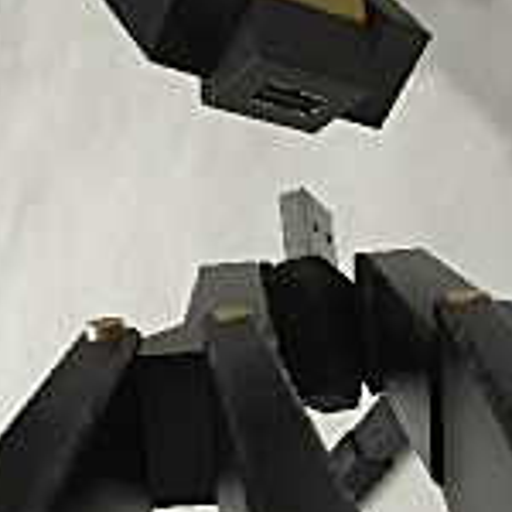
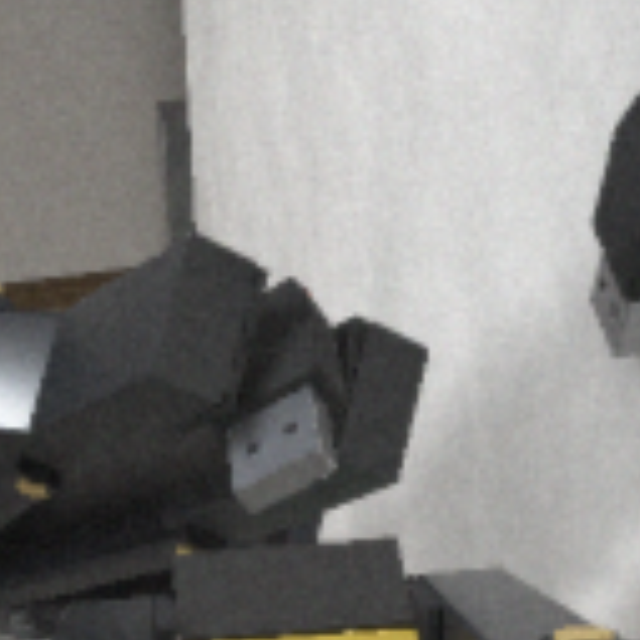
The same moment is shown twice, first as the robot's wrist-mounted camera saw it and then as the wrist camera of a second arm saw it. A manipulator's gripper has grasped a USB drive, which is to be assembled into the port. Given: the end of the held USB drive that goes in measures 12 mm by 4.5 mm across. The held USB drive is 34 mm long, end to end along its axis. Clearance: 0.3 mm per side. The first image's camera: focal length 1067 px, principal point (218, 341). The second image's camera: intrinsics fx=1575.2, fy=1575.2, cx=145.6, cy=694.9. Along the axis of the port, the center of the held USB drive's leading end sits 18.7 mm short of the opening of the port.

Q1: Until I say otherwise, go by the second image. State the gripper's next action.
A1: Roll the USB drive 29.5° anticlockwise, as seen from its back end. Shift the USB drive 1.5 mm to the left. Then guide it straight in.
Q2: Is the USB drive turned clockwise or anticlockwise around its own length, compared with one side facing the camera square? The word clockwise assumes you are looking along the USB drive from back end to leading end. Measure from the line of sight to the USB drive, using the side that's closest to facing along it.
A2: Clockwise
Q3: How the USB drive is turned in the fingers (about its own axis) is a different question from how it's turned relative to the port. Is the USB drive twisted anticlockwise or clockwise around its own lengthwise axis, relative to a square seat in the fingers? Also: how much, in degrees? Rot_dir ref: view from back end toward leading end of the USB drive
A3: 25.6° anticlockwise
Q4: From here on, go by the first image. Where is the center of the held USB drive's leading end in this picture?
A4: (305, 203)
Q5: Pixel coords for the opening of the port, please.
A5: (288, 99)
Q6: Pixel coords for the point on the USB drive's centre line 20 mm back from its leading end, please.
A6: (318, 320)
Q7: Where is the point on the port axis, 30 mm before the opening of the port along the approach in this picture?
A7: (307, 266)
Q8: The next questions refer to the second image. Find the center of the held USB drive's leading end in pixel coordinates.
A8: (285, 482)
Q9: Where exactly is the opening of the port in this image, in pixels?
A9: (286, 597)
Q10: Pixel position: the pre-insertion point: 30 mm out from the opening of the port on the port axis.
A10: (265, 424)
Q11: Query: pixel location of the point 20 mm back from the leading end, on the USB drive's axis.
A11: (271, 377)
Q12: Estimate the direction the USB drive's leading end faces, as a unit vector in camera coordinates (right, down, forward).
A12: [0.03, 0.75, -0.66]
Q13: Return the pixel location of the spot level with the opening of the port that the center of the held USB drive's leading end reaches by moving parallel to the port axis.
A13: (299, 593)
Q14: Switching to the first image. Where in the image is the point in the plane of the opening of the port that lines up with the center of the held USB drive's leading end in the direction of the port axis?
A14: (294, 102)
